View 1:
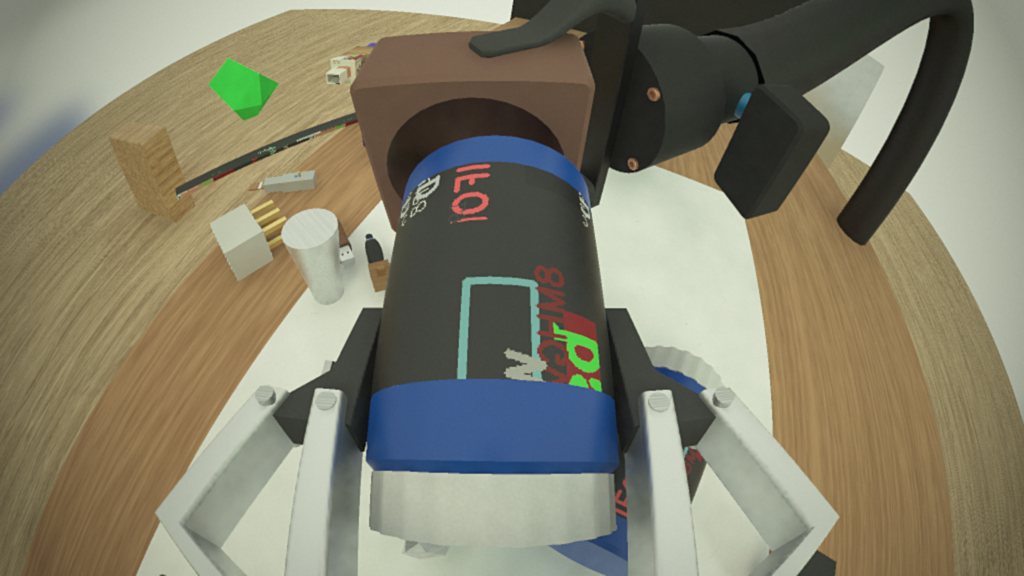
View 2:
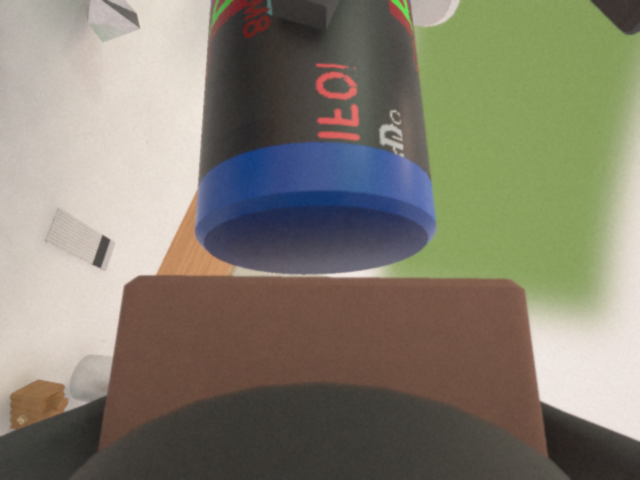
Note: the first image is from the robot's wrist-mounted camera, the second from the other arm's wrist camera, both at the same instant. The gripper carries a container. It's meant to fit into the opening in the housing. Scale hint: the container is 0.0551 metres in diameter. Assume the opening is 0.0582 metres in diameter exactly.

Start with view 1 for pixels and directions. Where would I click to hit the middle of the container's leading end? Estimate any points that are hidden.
(496, 202)

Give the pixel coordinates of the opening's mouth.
(475, 173)

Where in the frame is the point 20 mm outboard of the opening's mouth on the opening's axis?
(471, 220)

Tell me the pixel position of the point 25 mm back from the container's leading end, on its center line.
(494, 272)

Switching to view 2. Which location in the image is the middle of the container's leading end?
(316, 248)

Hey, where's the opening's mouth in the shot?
(316, 308)

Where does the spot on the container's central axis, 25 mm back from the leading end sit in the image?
(314, 153)

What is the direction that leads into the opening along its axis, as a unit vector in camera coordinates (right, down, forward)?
[-0.01, 0.95, -0.31]

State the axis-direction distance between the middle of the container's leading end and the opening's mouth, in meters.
0.0128 m

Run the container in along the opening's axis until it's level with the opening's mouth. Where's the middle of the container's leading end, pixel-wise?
(315, 302)

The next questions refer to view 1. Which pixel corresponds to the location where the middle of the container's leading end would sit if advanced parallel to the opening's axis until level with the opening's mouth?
(497, 173)

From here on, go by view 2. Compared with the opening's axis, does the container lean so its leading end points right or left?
Right

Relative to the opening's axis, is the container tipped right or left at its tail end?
Left

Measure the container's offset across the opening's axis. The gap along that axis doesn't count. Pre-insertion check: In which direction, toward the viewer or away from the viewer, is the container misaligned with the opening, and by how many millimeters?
Toward the viewer, 7.1 mm

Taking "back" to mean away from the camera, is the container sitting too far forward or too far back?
too far forward

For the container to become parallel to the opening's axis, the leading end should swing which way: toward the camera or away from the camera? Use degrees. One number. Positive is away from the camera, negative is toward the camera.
0
